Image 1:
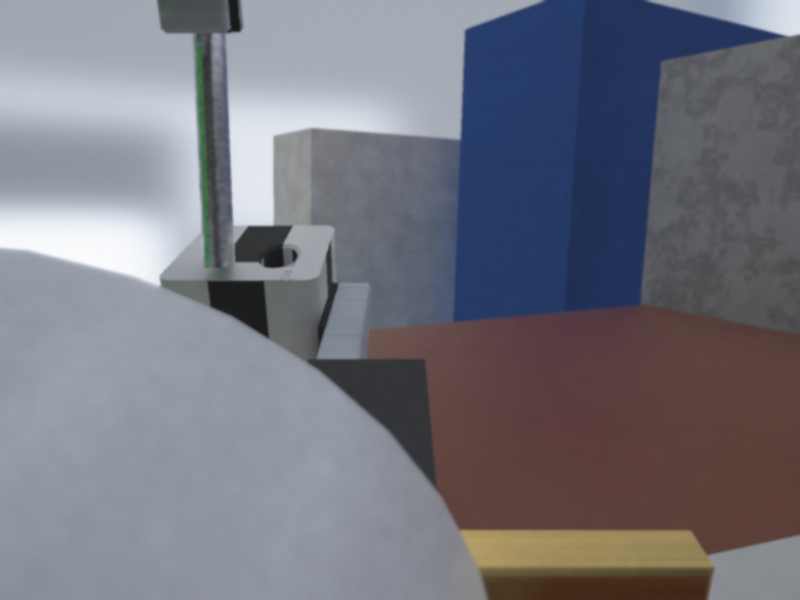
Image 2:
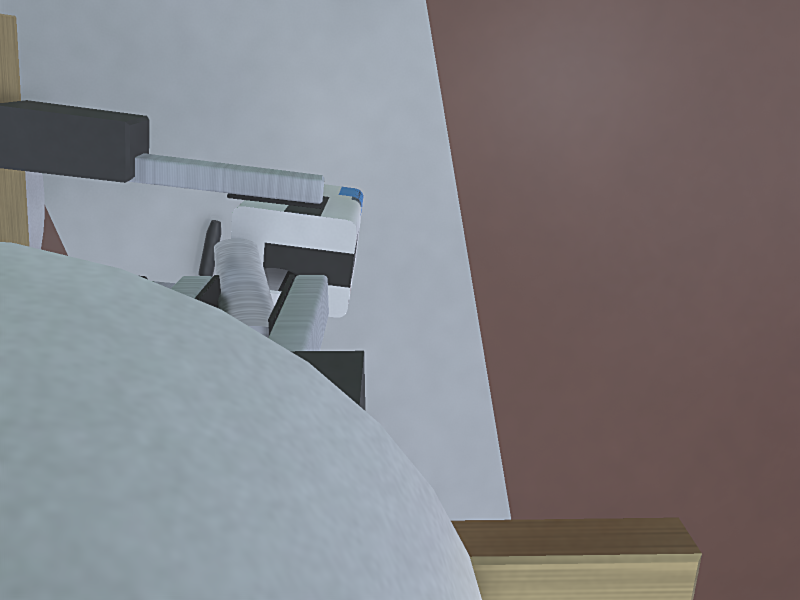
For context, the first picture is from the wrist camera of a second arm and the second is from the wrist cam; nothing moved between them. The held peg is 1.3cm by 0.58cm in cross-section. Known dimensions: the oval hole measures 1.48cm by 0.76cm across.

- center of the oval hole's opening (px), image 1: (279, 255)

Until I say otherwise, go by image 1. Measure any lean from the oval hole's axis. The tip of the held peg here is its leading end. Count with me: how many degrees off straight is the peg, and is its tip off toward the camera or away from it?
15 degrees, toward the camera.

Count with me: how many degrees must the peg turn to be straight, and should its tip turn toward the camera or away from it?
15 degrees, away from the camera.
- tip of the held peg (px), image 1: (219, 265)
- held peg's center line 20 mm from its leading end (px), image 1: (214, 163)
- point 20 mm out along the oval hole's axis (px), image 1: (272, 164)
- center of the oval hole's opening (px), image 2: (276, 280)

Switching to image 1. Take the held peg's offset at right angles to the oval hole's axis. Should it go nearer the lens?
No

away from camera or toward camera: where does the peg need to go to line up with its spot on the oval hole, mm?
away from camera, 10.0 mm
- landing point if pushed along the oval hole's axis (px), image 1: (220, 276)
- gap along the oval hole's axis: 2.3 mm
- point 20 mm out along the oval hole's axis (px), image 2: (265, 301)
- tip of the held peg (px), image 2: (236, 247)
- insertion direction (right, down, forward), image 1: [0.00, 0.92, 0.39]
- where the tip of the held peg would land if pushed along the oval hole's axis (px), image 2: (237, 245)

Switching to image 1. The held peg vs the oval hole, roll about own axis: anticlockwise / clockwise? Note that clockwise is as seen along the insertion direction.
anticlockwise
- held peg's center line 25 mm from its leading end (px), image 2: (240, 273)

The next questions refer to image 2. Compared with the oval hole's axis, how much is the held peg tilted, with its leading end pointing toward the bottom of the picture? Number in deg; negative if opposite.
-2
